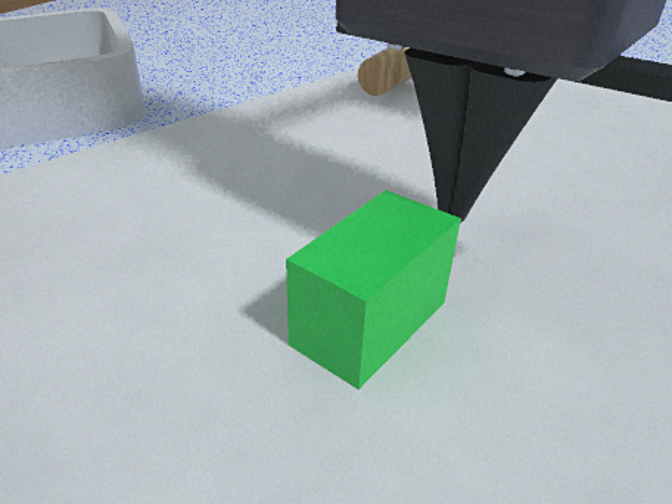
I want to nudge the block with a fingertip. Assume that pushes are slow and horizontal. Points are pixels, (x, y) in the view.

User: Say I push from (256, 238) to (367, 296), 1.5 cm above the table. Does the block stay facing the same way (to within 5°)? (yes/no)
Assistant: no
